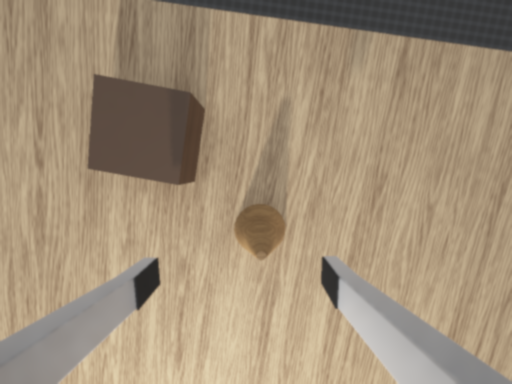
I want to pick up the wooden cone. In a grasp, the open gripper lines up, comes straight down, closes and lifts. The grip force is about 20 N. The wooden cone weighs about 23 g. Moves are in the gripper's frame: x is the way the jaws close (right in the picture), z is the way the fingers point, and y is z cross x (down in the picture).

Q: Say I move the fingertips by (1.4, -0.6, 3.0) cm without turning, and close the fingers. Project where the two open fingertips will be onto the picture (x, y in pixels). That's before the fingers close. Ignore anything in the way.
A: (199, 241) and (326, 240)

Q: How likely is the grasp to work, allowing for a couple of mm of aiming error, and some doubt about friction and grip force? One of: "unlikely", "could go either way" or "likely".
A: likely

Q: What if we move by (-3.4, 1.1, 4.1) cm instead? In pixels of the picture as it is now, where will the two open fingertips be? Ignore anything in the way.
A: (146, 255) and (261, 254)

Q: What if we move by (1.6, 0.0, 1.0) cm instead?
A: (193, 261) and (340, 260)

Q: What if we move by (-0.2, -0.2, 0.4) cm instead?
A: (158, 264) and (315, 263)

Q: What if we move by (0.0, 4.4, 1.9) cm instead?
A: (178, 313) and (309, 312)

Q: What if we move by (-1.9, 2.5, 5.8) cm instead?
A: (174, 261) and (277, 260)

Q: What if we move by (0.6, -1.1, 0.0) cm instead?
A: (168, 253) and (332, 252)

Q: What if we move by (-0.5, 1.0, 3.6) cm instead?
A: (177, 258) and (298, 257)

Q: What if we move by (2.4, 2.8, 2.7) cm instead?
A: (212, 286) and (339, 285)
